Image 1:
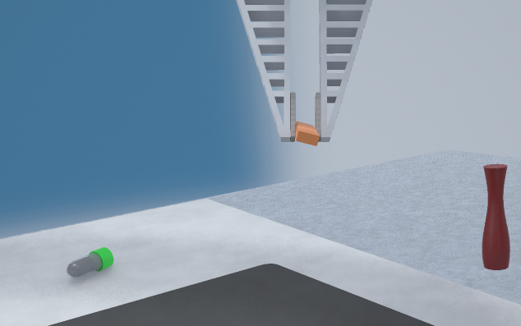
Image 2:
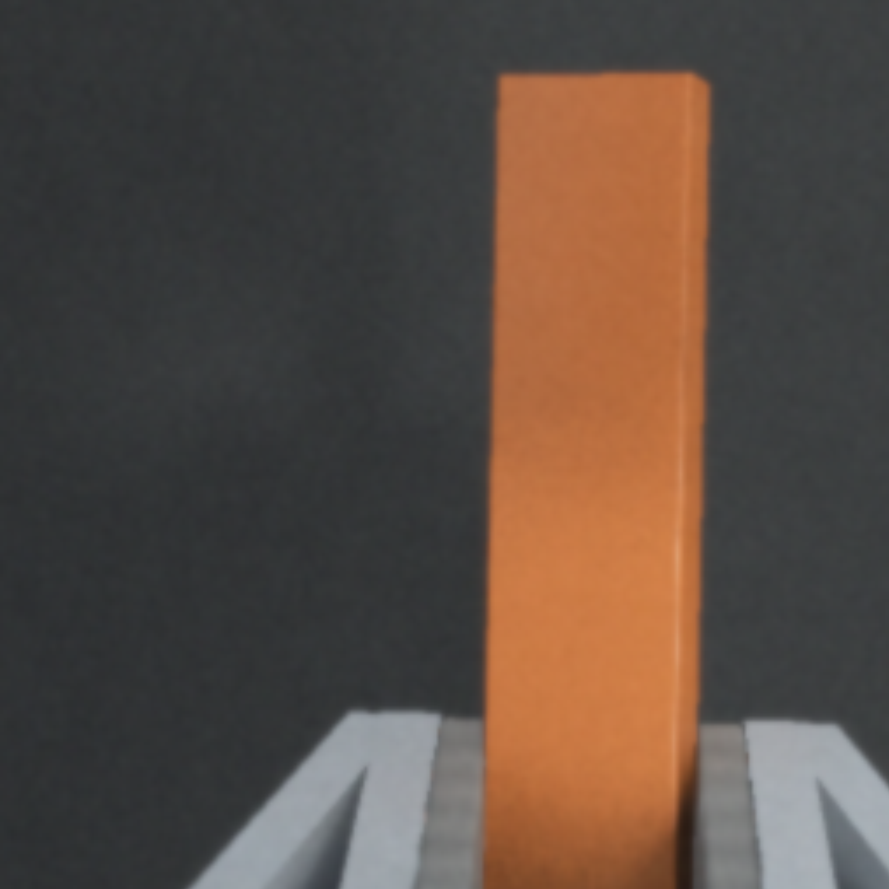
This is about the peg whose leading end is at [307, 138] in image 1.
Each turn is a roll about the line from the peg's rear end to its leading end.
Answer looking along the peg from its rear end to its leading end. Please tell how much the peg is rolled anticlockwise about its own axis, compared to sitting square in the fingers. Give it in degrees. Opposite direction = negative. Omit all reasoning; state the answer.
+14
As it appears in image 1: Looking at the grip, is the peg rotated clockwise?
yes
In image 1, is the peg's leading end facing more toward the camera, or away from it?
toward
